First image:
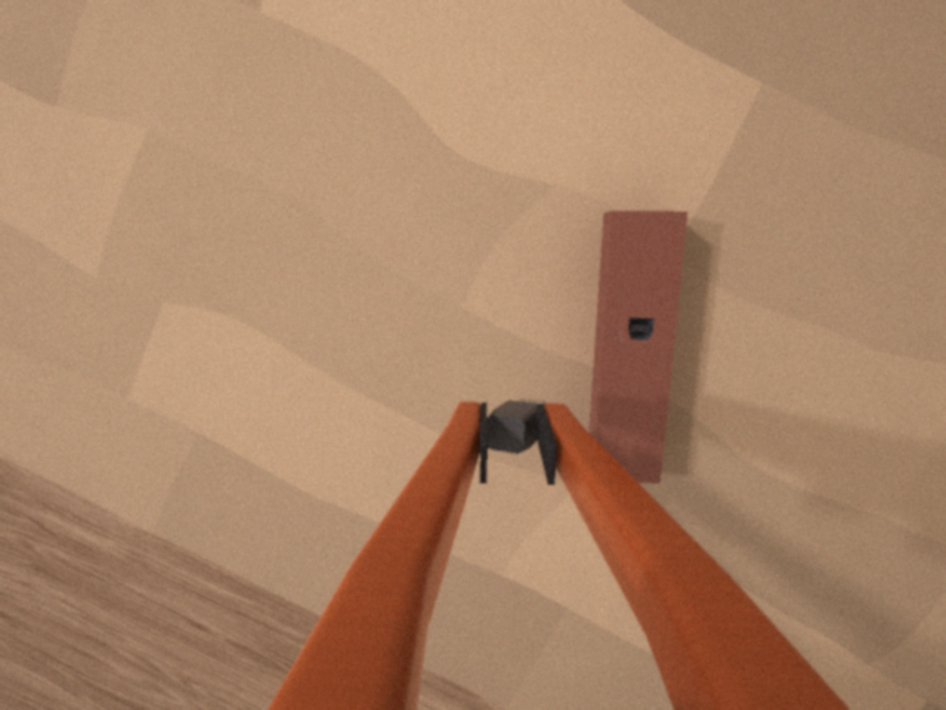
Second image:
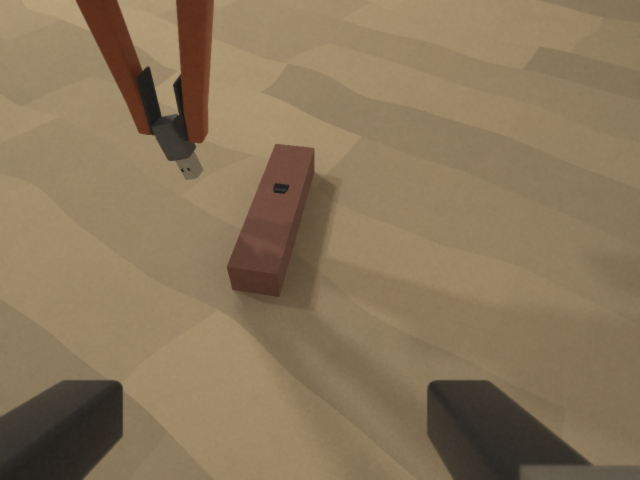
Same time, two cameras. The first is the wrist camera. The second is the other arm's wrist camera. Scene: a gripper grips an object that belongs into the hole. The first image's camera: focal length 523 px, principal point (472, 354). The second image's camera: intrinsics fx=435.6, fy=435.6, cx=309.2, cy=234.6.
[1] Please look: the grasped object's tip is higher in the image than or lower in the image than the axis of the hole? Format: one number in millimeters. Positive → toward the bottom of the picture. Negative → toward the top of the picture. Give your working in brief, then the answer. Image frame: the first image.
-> Tip at (533, 410), hole at (640, 328)
Gap along the axis ≈ 23.3 mm
Pushed straight in, it lands at (532, 389)
Its miss has a component of 62.8 px toward the bottom of the picture
Scale that way ≈ 2.77 px/mm
Offset = 62.8 / 2.77 = 22.7 mm
=> 22.7

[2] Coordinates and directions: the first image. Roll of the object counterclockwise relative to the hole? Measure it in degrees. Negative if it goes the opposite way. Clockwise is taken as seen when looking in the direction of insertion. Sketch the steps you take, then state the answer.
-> Across its tip, its midline runs from (533, 421) to (534, 399)
Matched to the hole, that would run from (533, 421) to (534, 399)
So it's rolled about 0°
=> 0

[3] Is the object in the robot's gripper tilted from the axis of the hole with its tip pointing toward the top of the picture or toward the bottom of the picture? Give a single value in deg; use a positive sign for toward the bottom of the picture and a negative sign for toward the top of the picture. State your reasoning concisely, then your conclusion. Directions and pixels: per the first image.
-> Tip at (533, 410)
20 mm back along its center line: (515, 425)
If it were straight, that would be at (535, 433)
The difference has a component of 6.1 px toward the top of the picture
At about 3.38 px/mm, that's 6.1 / 3.38 = 1.8 mm
Its rear end leans asin(1.8 / 20) = 5° that way, so its tip points toward the bottom of the picture
=> 5

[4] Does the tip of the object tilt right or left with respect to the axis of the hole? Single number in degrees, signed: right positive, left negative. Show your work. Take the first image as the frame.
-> Tip at (533, 410)
20 mm back along its center line: (515, 425)
If it were straight, that would be at (535, 433)
The difference has a component of 20.3 px left
At about 3.59 px/mm, that's 20.3 / 3.59 = 5.7 mm
Its rear end leans asin(5.7 / 20) = 17° that way, so its tip points right
=> 17
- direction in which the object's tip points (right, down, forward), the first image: [0.37, -0.12, 0.92]
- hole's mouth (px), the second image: (280, 188)
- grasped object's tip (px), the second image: (193, 175)
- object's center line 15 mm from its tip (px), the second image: (179, 148)
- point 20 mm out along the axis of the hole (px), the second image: (278, 159)
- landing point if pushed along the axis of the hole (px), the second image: (203, 209)
